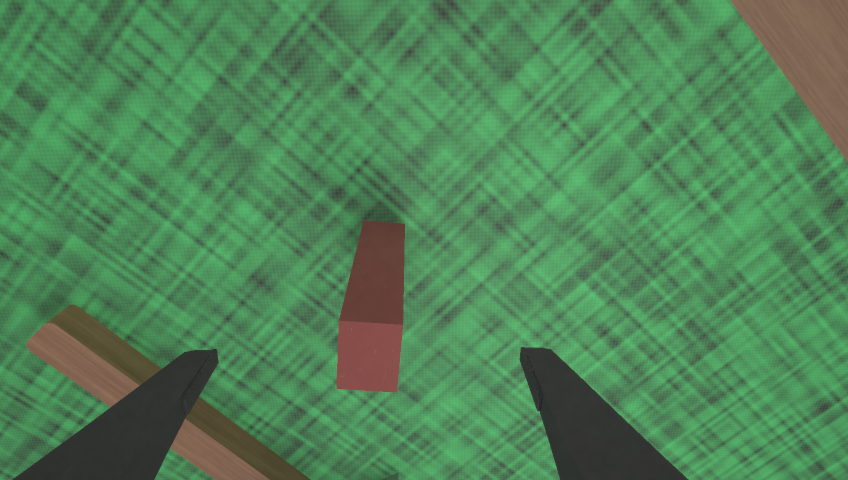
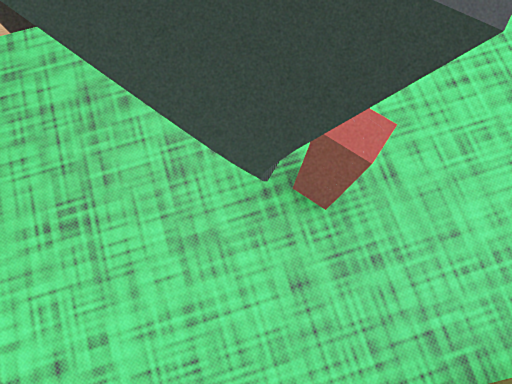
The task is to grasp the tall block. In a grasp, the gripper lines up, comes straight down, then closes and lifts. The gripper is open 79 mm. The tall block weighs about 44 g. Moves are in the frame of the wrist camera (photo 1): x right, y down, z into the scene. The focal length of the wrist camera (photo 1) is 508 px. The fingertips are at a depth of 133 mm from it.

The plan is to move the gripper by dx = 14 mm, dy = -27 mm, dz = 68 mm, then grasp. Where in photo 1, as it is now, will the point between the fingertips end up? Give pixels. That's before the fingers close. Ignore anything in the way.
(423, 247)

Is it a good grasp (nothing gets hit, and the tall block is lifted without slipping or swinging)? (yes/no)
no
